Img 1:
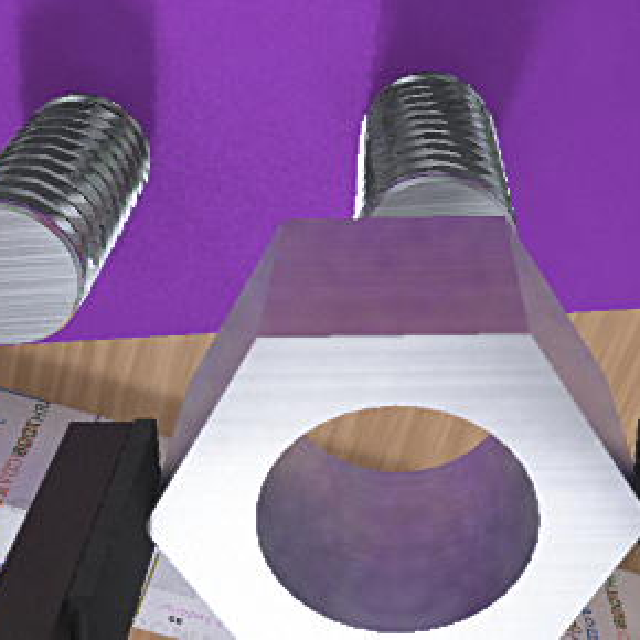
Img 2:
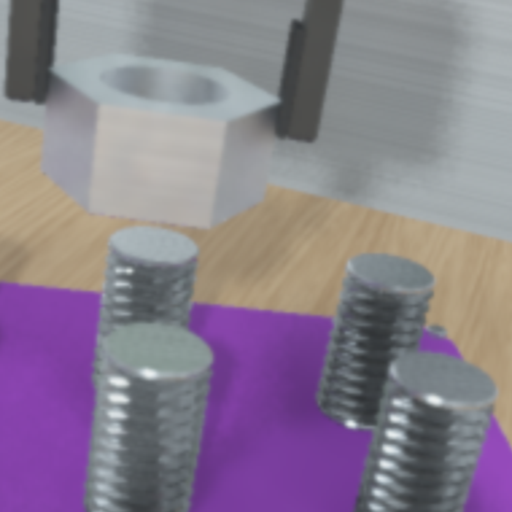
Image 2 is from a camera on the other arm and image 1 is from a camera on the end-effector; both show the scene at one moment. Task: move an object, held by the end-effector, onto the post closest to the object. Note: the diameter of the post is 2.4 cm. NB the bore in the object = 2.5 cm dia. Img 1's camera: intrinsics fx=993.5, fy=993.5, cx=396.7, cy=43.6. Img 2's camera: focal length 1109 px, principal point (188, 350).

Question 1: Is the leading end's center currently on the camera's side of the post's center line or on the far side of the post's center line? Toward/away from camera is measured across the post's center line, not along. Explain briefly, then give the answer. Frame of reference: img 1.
Img 1: leading end at (397, 377), post at (436, 251)
Img 2: leading end at (152, 186), post at (158, 347)
Let g be the gap along the axis, d the offset away from img 1's camera, and s the offset to the right in img 1
s ≈ -5.4 mm
In img 1 it looks 12.8 mm out along the axis: 0.5 g + 0.86 d + 0.03 s = 12.8
In img 2 it looks 31.2 mm out along the axis: 0.89 g - 0.46 d + 0.03 s = 31.2
Solving: g = 33.1 mm, d = -4.2 mm
=> Camera's side
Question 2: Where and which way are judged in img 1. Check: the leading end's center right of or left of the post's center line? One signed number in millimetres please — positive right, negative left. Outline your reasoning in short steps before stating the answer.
Leading end at (397, 377), post at (436, 251)
Gap along the axis ≈ 33.1 mm
Pushed straight on, it lands at (397, 225)
Its miss has a component of 38.7 px left
Scale that way ≈ 7.19 px/mm
Offset = 38.7 / 7.19 = 5.4 mm
=> -5.4
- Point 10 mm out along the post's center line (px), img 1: (439, 291)
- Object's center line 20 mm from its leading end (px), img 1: (397, 521)
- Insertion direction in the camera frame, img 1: [0.00, -0.31, 0.95]
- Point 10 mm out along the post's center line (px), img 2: (164, 304)
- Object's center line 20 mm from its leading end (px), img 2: (165, 86)
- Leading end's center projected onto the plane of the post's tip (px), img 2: (133, 334)
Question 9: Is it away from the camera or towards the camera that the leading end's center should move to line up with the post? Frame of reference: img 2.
Towards
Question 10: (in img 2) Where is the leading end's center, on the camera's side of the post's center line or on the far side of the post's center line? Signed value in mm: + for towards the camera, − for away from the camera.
-4.1
